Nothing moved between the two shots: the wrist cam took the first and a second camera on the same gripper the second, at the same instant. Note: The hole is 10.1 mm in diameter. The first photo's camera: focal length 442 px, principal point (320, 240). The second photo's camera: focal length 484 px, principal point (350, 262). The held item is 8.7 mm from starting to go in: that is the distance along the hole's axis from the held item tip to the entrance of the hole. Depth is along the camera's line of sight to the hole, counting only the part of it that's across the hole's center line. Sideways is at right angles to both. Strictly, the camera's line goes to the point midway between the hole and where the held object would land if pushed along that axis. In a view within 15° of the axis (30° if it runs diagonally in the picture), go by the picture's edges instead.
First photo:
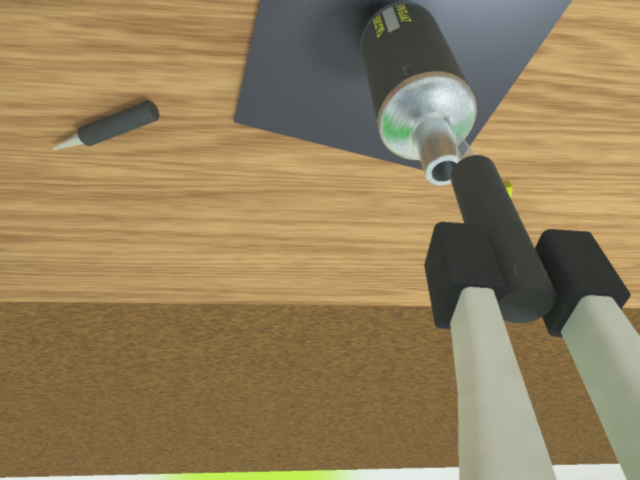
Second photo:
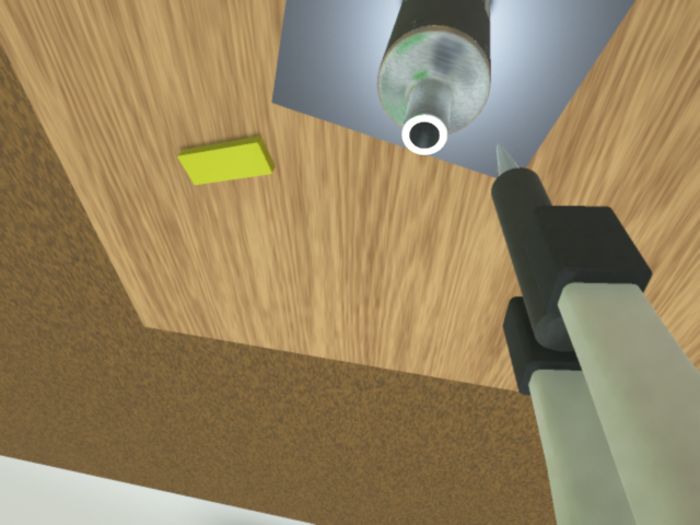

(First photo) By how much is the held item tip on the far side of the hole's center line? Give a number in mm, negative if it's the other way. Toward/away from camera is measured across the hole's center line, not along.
-21.0
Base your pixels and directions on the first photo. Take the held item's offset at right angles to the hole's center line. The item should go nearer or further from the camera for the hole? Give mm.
Further, 21.0 mm.
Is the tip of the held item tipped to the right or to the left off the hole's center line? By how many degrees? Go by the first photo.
1 degree right
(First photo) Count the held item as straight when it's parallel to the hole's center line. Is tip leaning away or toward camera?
away
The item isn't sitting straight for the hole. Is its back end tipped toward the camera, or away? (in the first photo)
Toward
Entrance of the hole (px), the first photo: (445, 171)
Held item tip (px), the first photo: (457, 134)
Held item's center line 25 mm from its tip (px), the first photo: (473, 176)
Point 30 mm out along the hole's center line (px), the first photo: (466, 230)
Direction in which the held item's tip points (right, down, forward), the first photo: [0.06, -0.64, 0.76]
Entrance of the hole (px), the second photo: (424, 135)
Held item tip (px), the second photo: (498, 145)
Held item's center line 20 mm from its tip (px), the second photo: (512, 180)
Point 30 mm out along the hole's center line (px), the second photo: (414, 193)
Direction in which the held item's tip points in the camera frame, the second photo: [0.06, -0.64, 0.76]
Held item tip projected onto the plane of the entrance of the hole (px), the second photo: (498, 130)
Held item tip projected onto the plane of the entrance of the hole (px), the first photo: (450, 119)
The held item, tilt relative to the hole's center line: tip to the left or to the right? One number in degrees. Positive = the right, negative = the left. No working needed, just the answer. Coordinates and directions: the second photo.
-8
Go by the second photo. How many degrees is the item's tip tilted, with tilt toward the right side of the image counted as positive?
-8°
